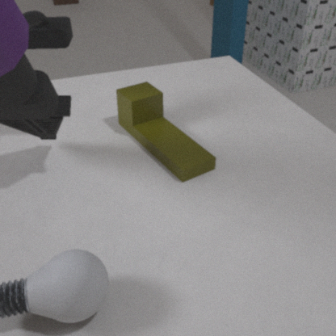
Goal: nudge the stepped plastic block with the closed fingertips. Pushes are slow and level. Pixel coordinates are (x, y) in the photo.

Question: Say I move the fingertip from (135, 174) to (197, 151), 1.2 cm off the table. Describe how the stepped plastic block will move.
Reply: It slides, and turns counterclockwise by about 25° (seen from above).
